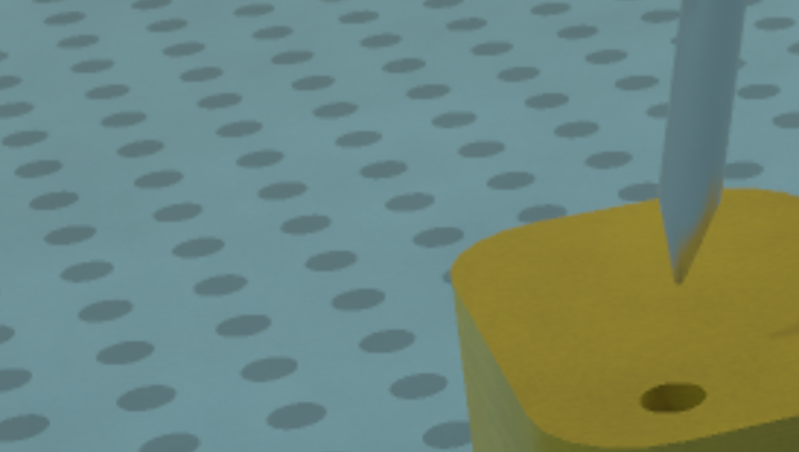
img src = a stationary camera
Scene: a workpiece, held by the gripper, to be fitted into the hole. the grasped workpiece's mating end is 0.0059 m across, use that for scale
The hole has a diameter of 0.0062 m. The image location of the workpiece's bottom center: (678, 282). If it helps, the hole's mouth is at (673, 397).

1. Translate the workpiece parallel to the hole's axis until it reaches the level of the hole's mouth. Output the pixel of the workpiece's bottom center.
(686, 365)
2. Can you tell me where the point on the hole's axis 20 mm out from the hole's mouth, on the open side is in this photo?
(653, 197)
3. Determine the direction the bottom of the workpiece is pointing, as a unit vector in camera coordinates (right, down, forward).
[-0.16, 0.94, 0.31]
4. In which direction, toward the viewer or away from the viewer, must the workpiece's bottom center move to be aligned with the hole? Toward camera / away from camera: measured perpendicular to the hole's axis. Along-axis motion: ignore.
Toward
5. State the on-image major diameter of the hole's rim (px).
68
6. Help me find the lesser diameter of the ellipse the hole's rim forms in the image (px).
30
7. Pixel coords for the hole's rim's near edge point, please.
(674, 412)
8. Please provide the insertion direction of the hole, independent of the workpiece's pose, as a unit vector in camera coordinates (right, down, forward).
[0.04, 0.94, 0.34]
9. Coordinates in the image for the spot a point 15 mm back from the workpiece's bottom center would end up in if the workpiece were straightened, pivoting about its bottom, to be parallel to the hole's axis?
(664, 132)
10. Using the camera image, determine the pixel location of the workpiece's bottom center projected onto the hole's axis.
(664, 313)
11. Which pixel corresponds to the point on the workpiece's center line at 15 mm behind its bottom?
(697, 133)
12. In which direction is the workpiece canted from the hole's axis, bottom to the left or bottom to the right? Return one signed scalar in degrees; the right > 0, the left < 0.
-11
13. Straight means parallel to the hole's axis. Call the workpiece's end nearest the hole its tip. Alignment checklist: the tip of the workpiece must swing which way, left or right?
right
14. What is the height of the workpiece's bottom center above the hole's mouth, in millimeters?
9
